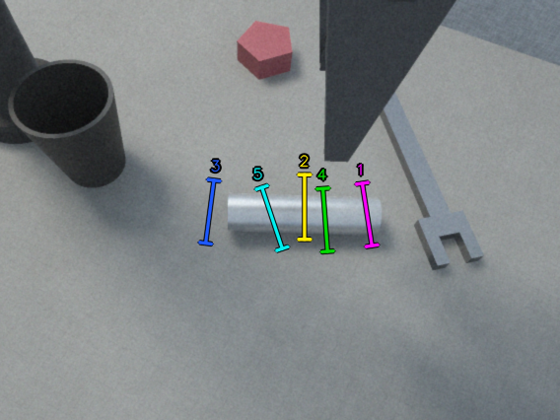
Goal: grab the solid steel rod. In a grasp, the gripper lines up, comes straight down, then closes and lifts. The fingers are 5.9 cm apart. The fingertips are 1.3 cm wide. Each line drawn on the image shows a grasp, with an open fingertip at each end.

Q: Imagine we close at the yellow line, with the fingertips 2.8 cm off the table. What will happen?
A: It slips out of the fingers as they lift.
